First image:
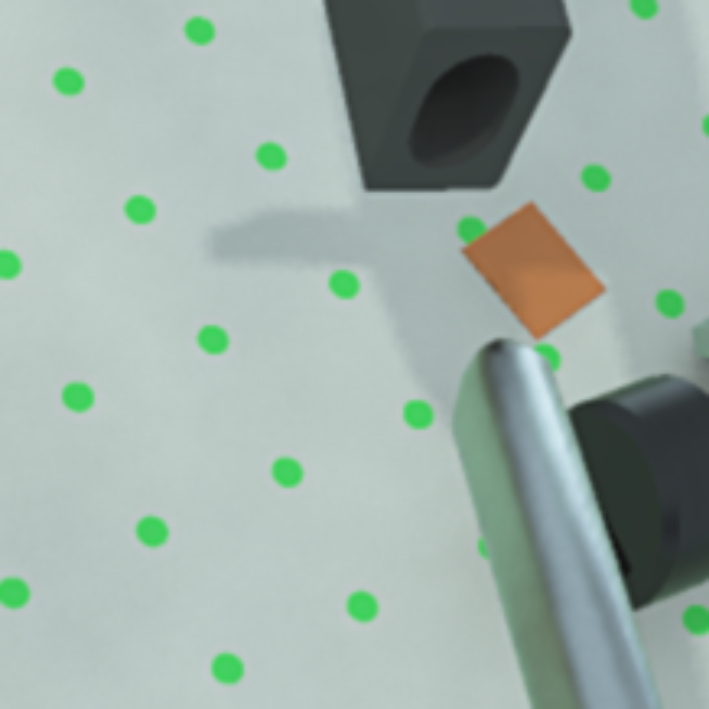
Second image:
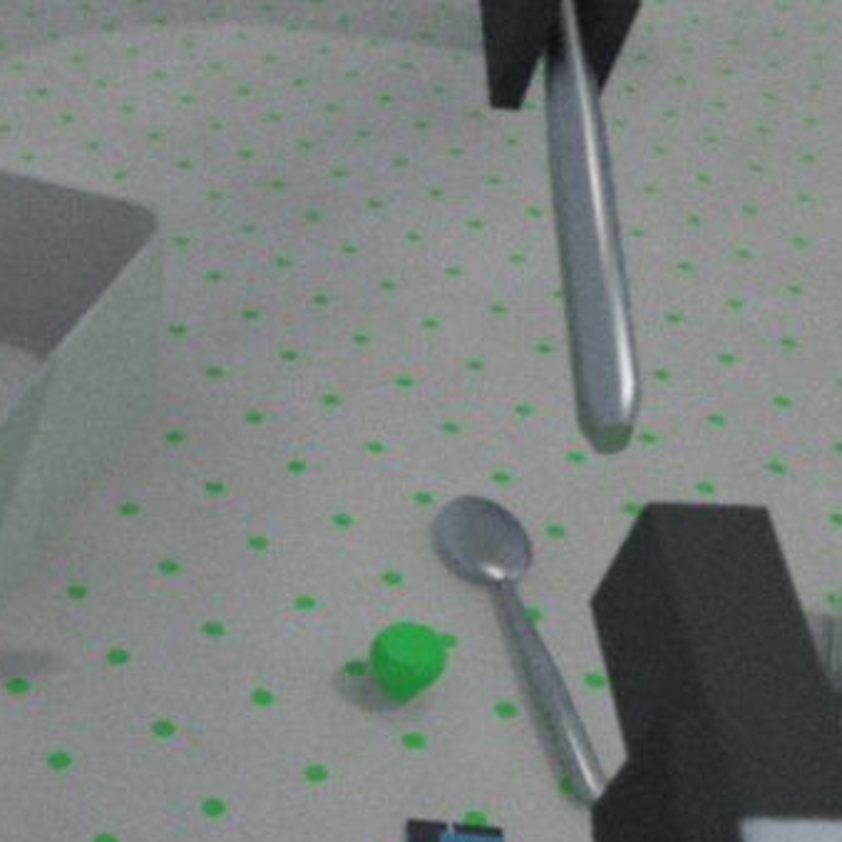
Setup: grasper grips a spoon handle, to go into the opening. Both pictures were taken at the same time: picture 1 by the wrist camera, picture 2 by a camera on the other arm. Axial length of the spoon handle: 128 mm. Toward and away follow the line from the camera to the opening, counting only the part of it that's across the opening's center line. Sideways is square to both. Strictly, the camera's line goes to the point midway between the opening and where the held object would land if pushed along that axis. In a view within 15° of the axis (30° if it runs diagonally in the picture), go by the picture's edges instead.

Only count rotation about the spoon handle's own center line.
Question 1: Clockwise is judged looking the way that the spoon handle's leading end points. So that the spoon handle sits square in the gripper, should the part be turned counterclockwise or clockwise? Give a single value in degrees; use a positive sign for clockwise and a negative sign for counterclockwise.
-11

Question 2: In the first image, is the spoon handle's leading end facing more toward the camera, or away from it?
Away

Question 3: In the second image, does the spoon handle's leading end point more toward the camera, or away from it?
Toward

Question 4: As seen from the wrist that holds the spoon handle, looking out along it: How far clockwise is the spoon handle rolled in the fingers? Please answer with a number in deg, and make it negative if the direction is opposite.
+11
